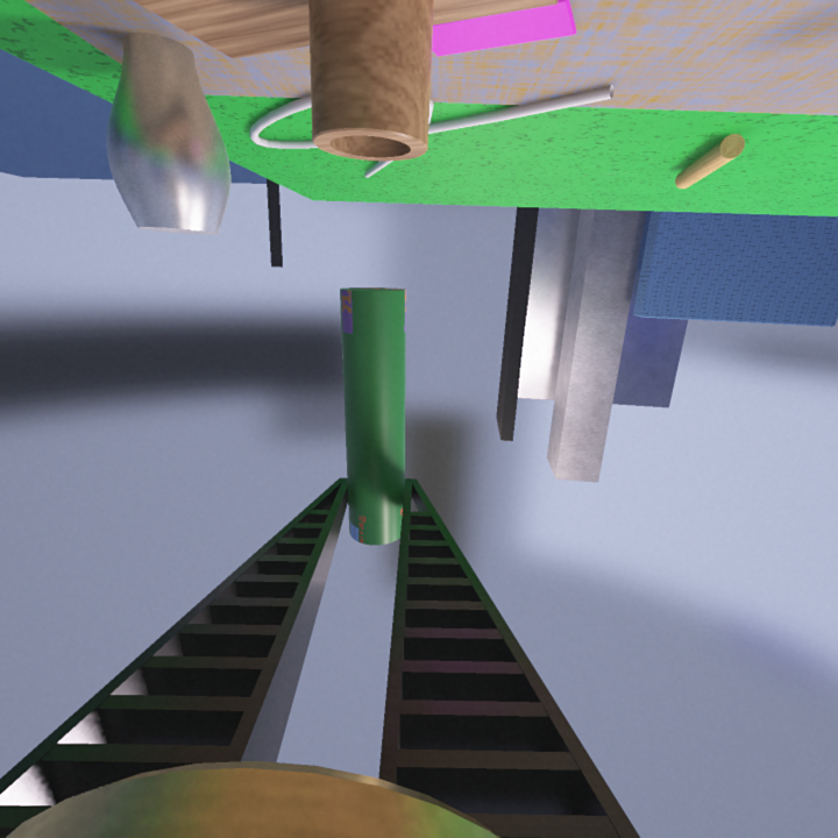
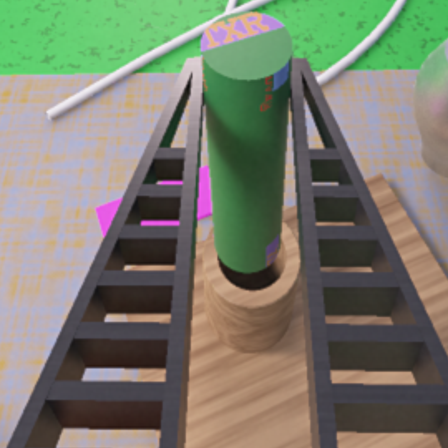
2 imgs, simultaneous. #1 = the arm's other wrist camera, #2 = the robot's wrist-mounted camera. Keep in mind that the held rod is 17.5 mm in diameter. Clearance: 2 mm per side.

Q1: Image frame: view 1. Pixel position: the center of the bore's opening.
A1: (370, 147)

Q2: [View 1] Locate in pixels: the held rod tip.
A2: (373, 289)

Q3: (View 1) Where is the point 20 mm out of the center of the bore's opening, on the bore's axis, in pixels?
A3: (370, 228)

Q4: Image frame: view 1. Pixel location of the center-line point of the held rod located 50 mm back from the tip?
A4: (375, 461)

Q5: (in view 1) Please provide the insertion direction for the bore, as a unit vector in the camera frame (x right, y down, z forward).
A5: [0.04, -0.95, -0.30]

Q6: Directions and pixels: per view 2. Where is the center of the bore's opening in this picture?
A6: (251, 254)

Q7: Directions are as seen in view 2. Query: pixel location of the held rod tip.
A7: (247, 238)

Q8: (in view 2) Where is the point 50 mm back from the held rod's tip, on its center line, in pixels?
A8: (246, 120)

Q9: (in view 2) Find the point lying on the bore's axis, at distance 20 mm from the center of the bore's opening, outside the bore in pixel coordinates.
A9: (253, 223)

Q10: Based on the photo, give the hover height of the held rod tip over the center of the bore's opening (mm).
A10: 36.0 mm

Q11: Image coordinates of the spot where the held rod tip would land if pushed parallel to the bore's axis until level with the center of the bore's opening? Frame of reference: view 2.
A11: (244, 296)

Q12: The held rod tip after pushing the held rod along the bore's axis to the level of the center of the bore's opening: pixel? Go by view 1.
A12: (374, 134)

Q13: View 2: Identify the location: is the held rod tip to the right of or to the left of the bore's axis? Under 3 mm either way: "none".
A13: none

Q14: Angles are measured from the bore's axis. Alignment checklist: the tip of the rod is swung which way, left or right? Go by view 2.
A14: right

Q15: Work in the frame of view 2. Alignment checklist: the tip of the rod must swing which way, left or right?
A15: left

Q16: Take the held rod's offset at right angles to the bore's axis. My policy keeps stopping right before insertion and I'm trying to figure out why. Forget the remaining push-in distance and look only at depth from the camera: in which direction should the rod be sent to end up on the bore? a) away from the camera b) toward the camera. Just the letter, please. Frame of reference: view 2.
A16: a

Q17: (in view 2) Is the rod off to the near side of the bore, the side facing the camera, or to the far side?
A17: near

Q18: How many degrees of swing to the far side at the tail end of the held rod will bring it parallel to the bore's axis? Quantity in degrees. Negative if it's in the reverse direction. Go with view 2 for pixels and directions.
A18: -1

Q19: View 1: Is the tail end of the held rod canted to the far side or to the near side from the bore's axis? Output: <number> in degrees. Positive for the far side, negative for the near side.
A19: +1
